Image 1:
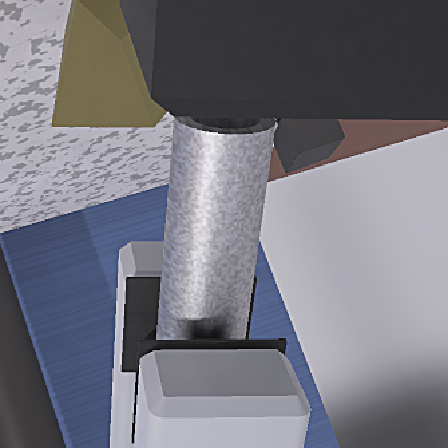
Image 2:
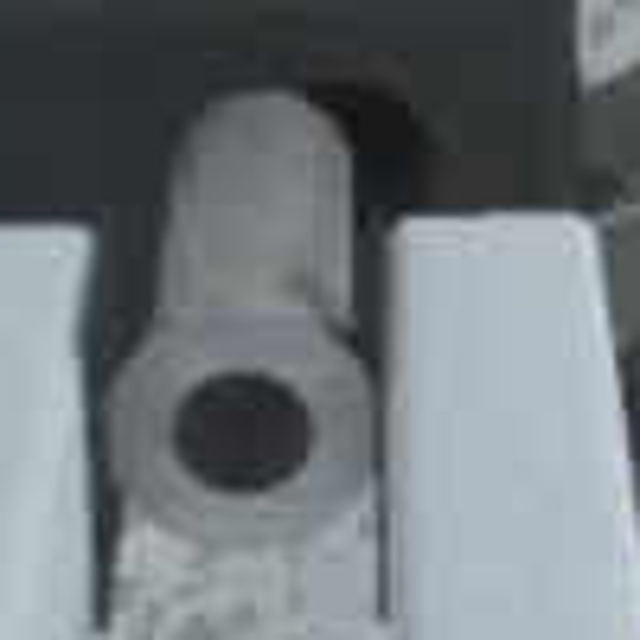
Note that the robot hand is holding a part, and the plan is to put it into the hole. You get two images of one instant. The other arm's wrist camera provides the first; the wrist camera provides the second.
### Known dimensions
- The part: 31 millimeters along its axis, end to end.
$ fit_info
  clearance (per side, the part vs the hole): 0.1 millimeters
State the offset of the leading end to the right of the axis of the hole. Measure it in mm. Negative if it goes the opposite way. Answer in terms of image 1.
-3.5
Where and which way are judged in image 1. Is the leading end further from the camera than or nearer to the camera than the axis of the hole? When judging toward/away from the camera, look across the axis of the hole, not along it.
further
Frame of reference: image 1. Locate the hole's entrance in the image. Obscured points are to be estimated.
(265, 76)
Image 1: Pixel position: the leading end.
(224, 117)
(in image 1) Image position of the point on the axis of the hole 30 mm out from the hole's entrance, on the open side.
(230, 339)
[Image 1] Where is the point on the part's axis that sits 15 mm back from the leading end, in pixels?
(210, 246)
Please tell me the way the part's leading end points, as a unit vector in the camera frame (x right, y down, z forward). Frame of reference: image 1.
[0.02, -0.87, -0.48]
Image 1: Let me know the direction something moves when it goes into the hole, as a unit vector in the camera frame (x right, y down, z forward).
[0.02, -0.87, -0.48]
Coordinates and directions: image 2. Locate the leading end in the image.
(262, 172)
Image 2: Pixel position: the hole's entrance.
(344, 166)
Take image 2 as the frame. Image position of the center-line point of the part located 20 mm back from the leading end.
(250, 327)
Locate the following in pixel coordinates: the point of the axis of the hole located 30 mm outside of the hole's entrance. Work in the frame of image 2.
(339, 403)
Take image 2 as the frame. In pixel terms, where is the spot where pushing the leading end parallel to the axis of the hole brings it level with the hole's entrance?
(265, 133)
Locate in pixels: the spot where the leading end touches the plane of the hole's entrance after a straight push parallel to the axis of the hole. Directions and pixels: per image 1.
(230, 63)
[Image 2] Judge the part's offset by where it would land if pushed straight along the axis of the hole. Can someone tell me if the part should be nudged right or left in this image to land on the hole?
It should be nudged right.
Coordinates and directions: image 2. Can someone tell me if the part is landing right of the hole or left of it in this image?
It's landing left of it.
